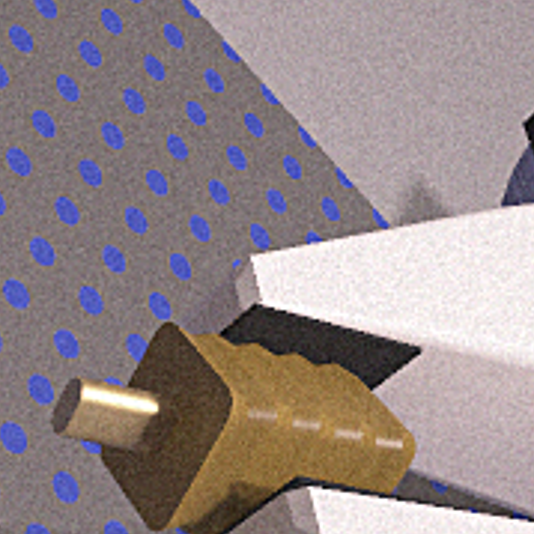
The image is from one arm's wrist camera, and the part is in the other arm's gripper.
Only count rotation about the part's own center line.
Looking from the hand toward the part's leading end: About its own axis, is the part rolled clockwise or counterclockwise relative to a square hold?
Clockwise

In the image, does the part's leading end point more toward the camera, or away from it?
Toward

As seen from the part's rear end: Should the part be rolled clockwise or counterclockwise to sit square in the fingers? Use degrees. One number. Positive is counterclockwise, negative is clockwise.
26
